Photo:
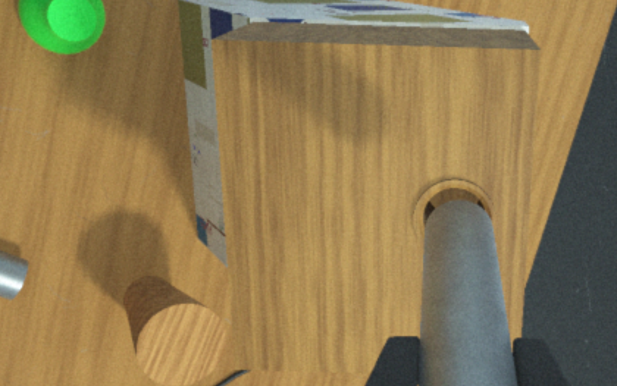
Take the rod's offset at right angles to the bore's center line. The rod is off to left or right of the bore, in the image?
Right

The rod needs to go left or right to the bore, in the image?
Left

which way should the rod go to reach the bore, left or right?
left

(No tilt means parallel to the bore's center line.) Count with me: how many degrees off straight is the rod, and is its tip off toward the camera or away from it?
3 degrees, toward the camera.

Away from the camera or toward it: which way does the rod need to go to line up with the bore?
away
